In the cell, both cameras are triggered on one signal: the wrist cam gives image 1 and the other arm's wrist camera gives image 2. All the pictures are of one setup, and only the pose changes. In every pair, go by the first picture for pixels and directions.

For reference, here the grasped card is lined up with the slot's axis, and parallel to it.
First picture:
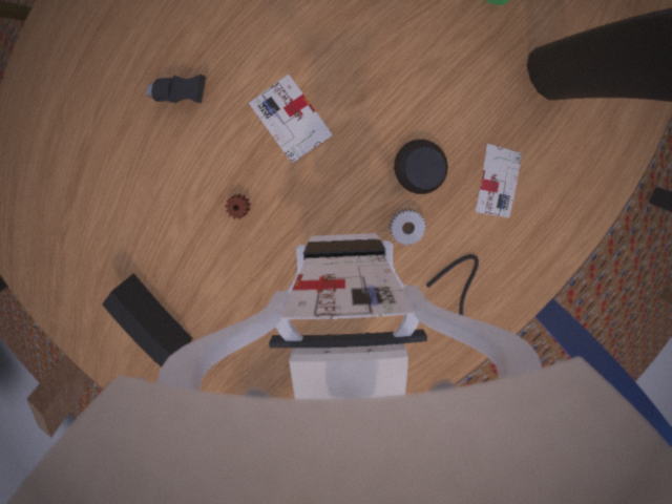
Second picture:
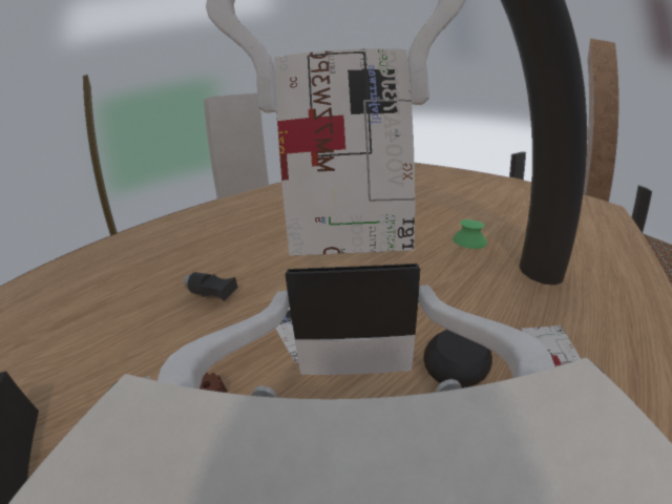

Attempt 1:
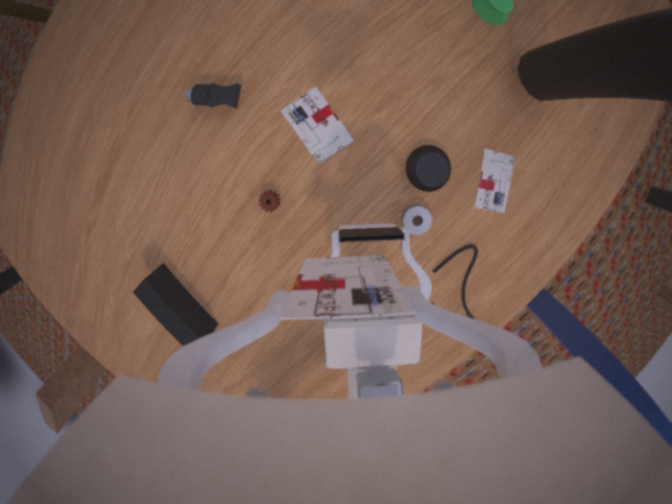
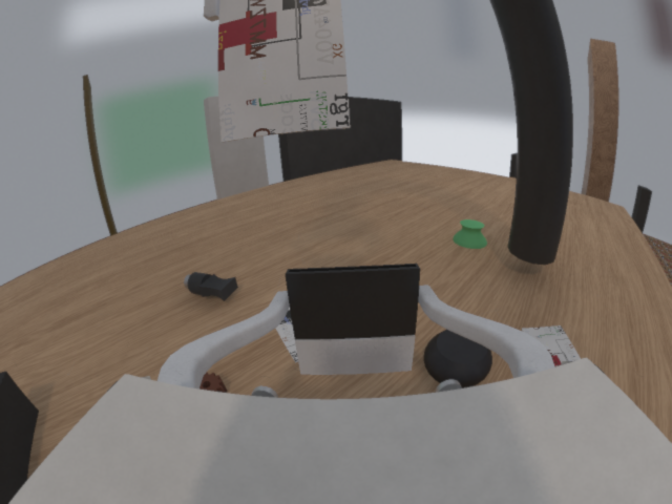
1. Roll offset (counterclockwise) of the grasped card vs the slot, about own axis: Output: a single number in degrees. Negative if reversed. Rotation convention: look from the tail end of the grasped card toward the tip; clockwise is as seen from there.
0
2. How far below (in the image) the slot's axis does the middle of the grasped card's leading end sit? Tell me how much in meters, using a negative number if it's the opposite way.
0.0015
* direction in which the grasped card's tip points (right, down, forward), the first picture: [0.02, -0.25, 0.97]
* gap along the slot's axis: 0.0588 m

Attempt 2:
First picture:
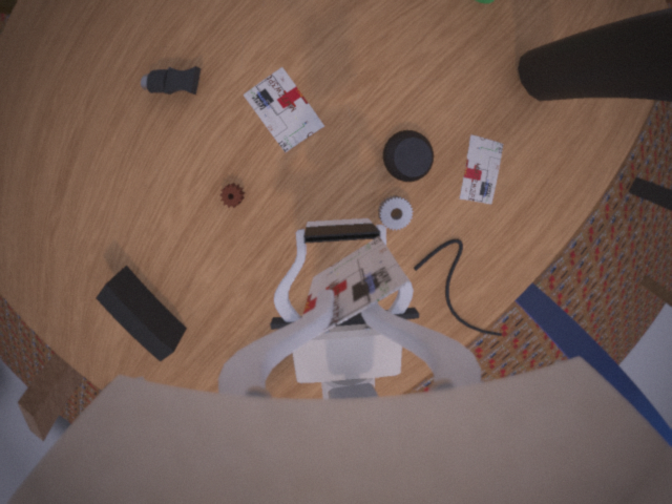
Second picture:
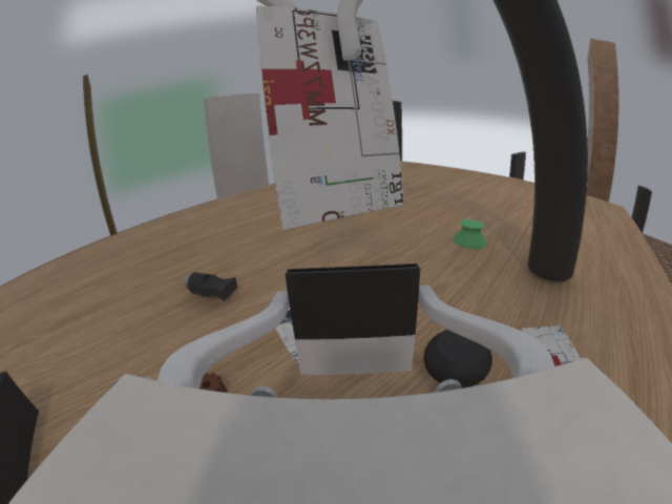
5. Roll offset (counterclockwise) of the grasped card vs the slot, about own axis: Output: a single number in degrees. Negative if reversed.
30
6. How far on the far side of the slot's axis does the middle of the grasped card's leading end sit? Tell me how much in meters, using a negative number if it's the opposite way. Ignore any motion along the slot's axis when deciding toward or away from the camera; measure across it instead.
0.0078
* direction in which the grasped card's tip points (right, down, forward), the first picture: [0.02, -0.25, 0.97]
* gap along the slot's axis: 0.0248 m

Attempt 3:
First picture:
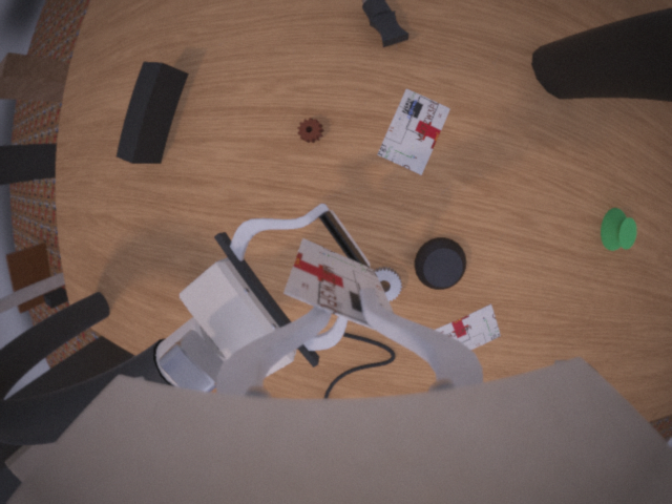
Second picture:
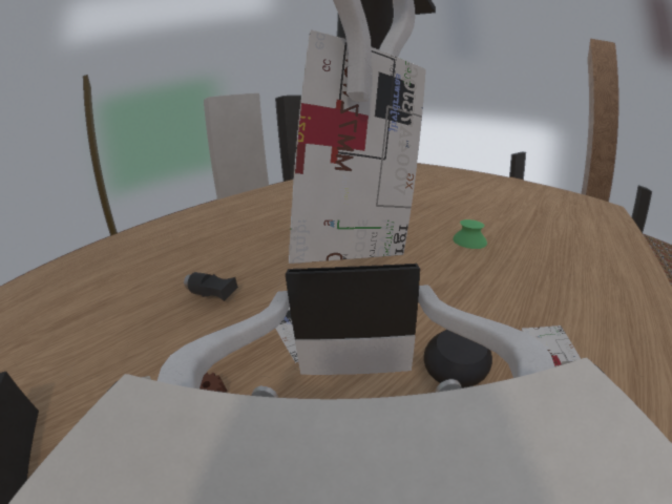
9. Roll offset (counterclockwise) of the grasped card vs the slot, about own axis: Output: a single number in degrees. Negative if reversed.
29
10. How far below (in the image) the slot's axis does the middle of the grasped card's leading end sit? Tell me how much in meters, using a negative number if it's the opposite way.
0.0033
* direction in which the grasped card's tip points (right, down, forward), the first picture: [-0.03, -0.28, 0.96]
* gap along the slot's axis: 0.0064 m
